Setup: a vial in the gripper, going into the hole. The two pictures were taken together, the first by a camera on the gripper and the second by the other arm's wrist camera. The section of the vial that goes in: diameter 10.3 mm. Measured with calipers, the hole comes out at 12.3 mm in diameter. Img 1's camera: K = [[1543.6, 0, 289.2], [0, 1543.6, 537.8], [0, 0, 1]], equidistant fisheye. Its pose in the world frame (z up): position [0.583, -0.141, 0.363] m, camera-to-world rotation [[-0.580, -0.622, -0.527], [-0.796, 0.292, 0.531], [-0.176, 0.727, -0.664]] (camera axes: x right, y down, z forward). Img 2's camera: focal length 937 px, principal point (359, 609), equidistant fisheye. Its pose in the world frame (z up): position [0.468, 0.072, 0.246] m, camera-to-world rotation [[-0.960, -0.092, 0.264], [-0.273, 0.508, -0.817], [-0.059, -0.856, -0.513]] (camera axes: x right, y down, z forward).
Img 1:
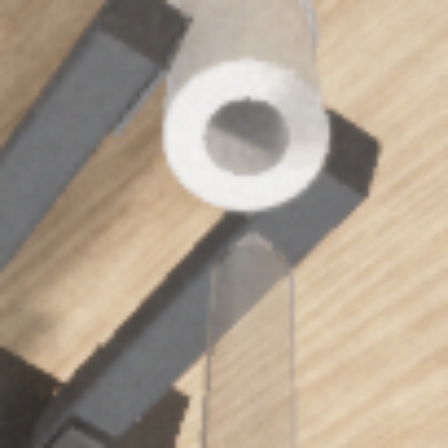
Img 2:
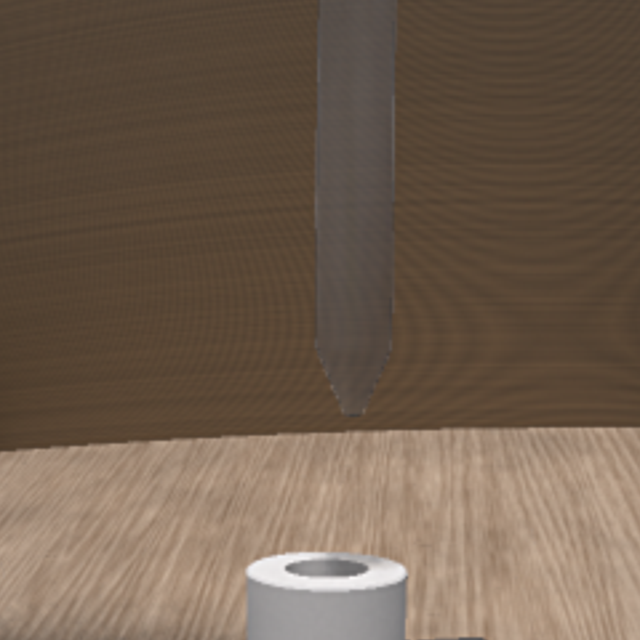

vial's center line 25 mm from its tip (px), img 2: (354, 232)
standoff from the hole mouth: 22 mm
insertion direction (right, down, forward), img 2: [-0.02, 0.96, 0.27]
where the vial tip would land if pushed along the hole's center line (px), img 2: (350, 575)
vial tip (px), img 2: (353, 415)
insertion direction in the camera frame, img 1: [-0.05, -0.62, 0.78]
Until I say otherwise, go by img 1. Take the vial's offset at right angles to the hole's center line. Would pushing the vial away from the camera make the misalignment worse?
Yes
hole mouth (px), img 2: (326, 568)
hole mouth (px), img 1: (246, 137)
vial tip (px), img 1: (253, 242)
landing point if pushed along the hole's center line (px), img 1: (248, 171)
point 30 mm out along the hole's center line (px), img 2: (329, 359)
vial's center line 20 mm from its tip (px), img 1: (251, 325)
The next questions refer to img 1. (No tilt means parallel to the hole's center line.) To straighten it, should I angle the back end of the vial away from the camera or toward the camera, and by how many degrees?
Toward the camera, 2 degrees
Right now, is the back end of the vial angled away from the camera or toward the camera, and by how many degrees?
Away from the camera, 2 degrees
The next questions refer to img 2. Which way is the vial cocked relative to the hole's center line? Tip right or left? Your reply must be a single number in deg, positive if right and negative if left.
1
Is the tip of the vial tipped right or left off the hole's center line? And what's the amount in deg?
1° right
